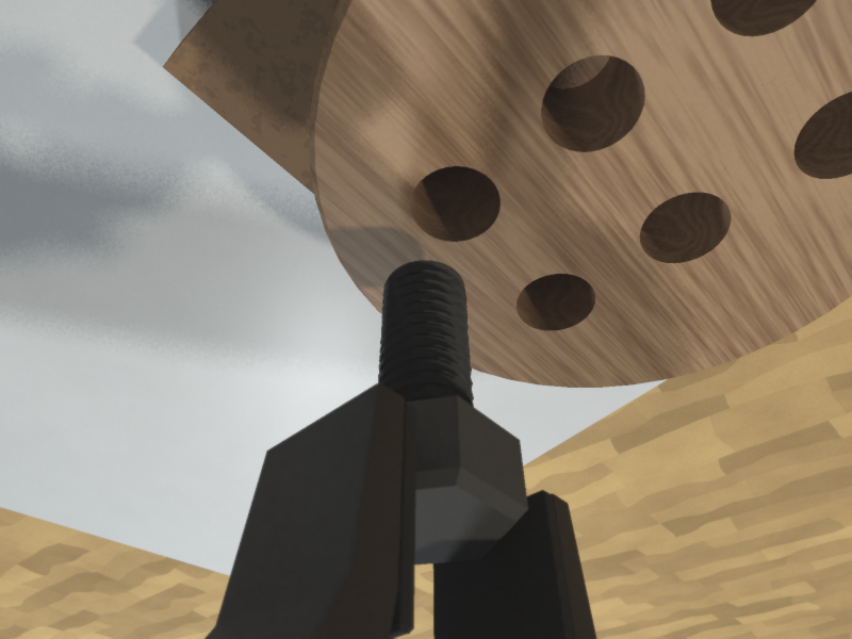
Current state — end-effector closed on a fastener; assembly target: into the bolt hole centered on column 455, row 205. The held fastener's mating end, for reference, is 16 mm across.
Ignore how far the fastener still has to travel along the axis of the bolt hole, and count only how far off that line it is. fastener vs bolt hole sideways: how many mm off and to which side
6 mm, left

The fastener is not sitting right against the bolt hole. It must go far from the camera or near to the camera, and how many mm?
Near to the camera, by 12 mm.

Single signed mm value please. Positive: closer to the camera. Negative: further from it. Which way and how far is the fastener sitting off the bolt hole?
-12

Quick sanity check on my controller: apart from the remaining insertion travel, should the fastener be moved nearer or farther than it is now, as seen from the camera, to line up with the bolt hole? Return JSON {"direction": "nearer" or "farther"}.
{"direction": "nearer"}
